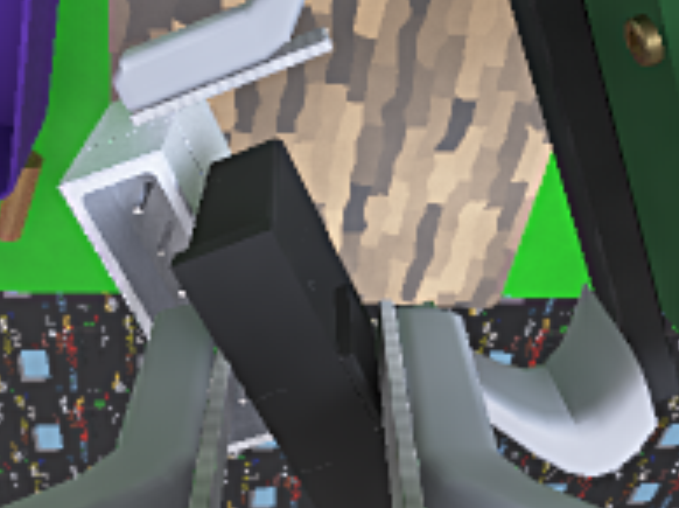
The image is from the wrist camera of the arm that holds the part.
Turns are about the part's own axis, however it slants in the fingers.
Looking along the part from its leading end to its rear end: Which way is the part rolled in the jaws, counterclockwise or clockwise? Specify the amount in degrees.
24 deg clockwise
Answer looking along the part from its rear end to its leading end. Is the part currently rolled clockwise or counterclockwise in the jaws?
Counterclockwise
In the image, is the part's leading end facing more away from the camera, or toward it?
Away
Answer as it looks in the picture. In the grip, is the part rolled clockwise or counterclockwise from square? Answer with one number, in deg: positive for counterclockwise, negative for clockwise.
+24
